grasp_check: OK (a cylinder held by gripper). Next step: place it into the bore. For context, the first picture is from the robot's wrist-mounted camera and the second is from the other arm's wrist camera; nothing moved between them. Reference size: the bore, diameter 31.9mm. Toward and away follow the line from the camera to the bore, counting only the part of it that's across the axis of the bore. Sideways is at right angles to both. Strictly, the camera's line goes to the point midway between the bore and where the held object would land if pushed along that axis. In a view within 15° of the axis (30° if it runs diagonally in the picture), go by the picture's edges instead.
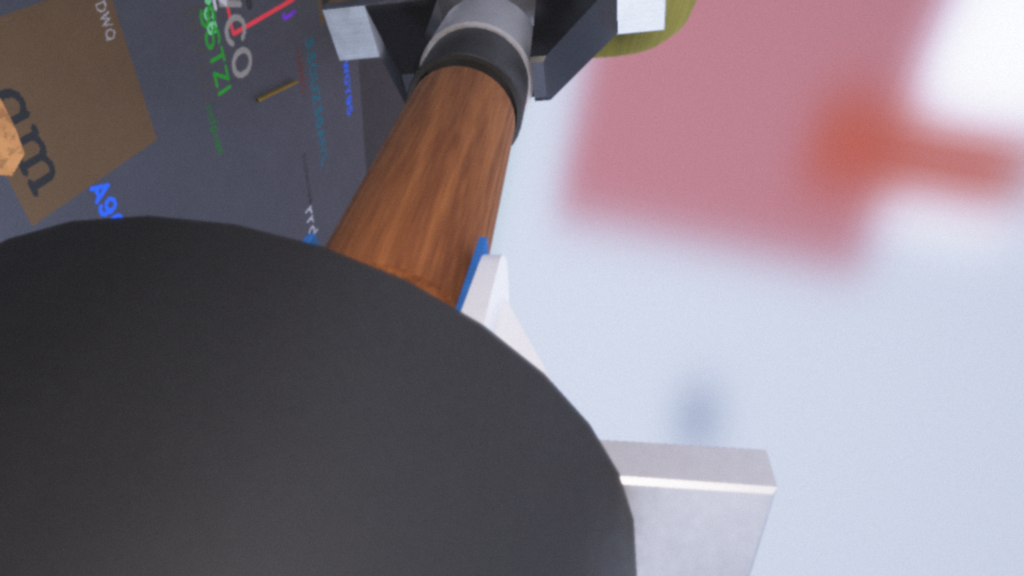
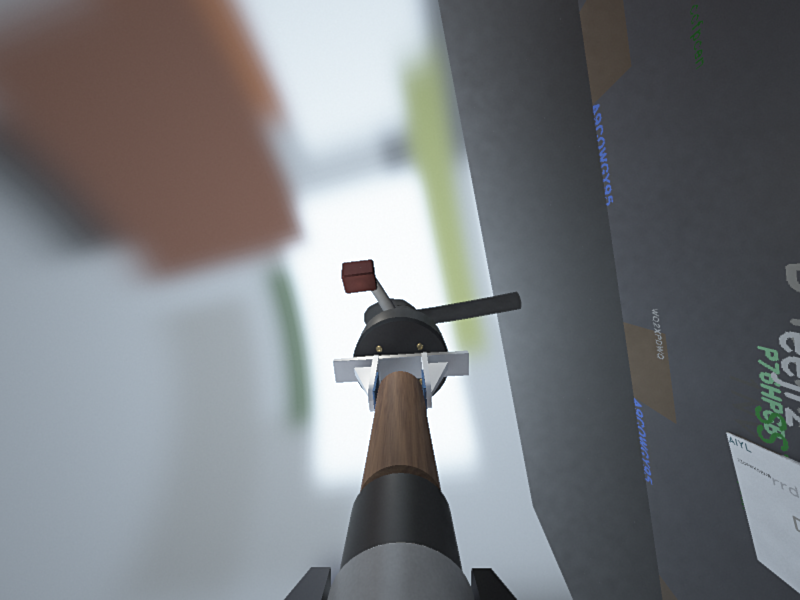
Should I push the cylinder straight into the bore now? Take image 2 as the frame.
Yes. It's lined up and straight, so push it straight in.
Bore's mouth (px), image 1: (464,113)
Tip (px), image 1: (461,120)
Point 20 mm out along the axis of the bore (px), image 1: (452,142)
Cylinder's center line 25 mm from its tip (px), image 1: (446,160)
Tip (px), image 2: (400,503)
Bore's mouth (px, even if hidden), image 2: (401,517)
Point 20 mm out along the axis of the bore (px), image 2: (401,474)
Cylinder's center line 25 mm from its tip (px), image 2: (400,456)
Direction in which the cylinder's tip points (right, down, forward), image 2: [0.00, 0.12, -0.99]
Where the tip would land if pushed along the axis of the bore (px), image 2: (400,517)
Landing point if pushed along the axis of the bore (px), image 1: (464,112)
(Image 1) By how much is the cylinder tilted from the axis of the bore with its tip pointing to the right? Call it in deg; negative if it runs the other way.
0
